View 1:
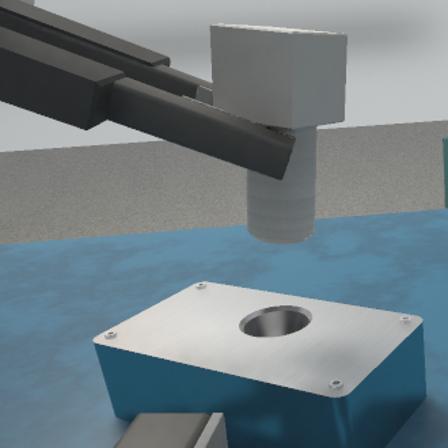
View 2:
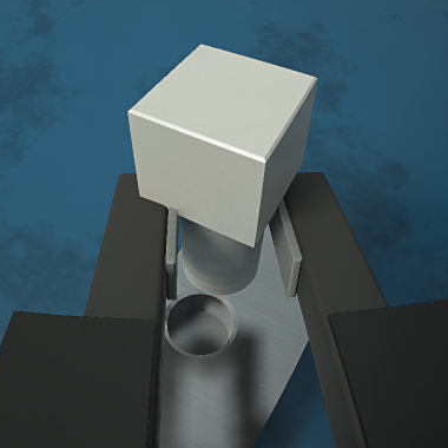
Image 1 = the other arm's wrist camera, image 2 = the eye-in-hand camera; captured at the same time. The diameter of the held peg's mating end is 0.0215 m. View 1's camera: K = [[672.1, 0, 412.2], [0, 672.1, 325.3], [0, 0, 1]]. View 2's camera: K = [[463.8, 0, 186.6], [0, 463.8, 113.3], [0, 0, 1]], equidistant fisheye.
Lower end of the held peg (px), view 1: [281, 235]
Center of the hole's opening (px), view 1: [276, 320]
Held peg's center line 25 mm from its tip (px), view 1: [281, 158]
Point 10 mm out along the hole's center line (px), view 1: [271, 294]
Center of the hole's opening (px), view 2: [200, 322]
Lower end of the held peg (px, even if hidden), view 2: [220, 266]
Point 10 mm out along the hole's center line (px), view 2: [201, 313]
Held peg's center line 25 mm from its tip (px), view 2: [223, 212]
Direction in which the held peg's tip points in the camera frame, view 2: [0.03, 0.78, 0.63]
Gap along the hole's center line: 0.0326 m
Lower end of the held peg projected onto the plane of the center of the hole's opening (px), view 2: [214, 304]
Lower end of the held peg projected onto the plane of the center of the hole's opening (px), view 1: [294, 325]

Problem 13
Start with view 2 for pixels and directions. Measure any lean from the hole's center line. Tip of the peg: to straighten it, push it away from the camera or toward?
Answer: Away

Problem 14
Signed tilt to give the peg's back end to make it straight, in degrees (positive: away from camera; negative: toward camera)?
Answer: -7°

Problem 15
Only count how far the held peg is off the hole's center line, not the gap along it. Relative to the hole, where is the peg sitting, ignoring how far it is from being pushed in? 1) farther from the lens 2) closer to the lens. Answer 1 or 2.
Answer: 1

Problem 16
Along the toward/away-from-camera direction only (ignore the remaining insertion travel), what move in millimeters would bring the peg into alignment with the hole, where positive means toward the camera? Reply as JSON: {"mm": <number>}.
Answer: {"mm": 7.5}

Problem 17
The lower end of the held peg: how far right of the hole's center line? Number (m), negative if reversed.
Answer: 0.0041

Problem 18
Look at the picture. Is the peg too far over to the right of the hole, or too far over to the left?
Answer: right

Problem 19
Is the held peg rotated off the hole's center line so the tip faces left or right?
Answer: Right

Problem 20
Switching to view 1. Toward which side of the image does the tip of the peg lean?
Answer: Left

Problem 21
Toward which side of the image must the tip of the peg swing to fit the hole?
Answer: Right
